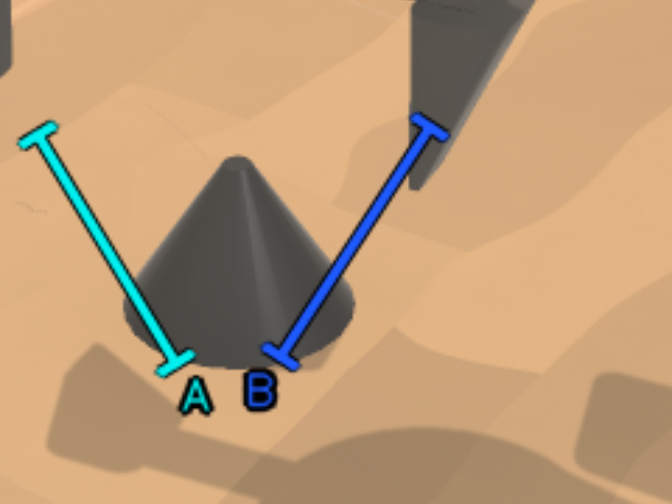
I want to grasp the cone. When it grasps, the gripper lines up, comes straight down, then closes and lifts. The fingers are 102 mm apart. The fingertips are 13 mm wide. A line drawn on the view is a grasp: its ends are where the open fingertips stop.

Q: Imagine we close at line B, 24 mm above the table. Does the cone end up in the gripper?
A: No
